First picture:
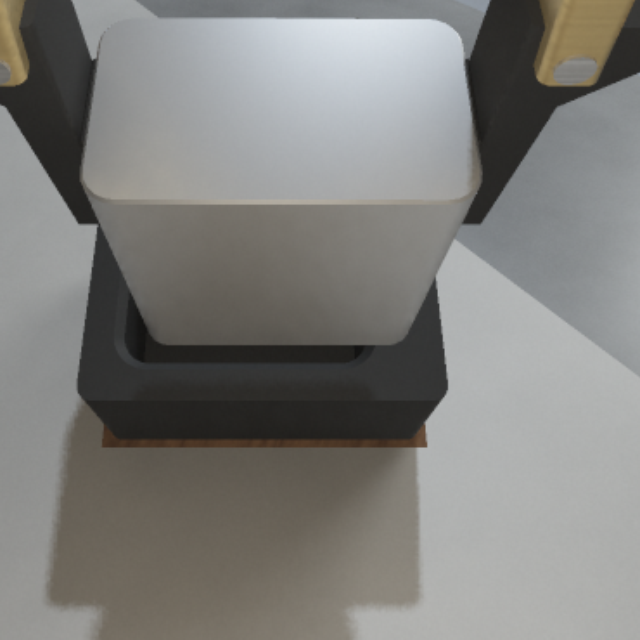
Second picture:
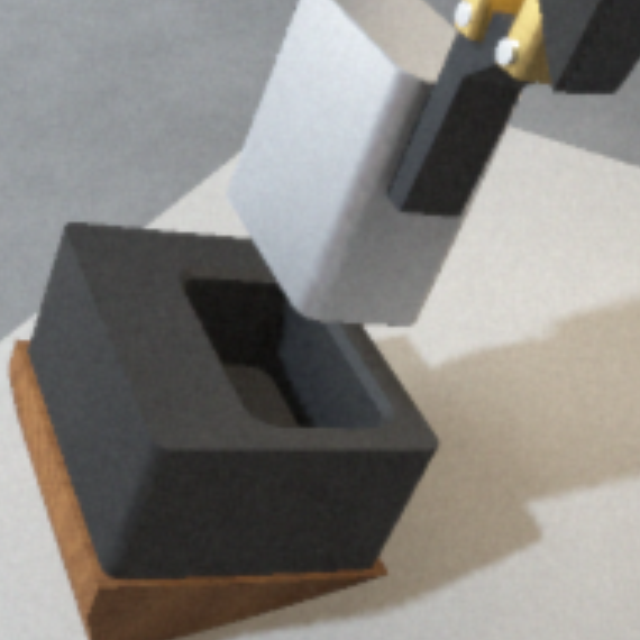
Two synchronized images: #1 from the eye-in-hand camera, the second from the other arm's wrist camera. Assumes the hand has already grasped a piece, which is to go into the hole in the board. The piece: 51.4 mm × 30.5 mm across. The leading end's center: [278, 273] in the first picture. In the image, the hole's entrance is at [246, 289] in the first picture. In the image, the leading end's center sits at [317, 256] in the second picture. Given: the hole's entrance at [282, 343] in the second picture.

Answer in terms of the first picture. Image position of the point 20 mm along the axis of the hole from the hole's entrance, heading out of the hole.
[242, 250]

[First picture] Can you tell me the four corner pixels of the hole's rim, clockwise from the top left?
[134, 225], [360, 225], [369, 360], [120, 360]

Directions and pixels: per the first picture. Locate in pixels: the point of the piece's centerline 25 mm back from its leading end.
[279, 214]

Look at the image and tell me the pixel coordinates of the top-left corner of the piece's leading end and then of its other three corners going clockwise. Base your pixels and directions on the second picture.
[221, 189], [330, 202], [420, 327], [302, 320]

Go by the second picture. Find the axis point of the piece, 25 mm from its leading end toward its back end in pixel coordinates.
[358, 160]

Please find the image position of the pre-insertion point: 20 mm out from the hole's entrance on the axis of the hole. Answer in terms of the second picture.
[312, 270]

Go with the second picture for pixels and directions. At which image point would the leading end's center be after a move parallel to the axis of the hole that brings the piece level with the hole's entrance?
[289, 324]

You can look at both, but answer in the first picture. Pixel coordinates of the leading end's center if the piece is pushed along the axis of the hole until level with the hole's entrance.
[277, 309]

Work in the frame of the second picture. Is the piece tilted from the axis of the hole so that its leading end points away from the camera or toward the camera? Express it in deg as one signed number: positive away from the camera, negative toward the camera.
-1

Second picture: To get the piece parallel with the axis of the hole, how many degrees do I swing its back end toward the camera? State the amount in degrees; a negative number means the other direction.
1

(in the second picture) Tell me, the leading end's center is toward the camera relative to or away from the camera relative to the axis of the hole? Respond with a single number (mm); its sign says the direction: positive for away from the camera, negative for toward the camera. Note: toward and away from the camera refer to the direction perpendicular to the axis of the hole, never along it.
9

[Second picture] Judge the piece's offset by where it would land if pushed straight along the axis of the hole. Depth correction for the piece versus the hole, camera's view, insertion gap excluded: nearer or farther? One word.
nearer
